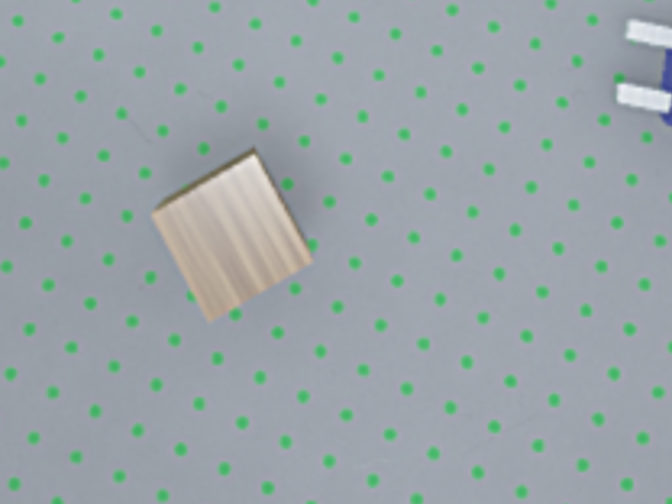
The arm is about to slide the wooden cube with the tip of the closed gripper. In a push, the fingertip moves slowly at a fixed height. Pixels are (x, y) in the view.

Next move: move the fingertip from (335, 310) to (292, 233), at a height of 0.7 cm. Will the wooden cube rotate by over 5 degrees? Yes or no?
Yes
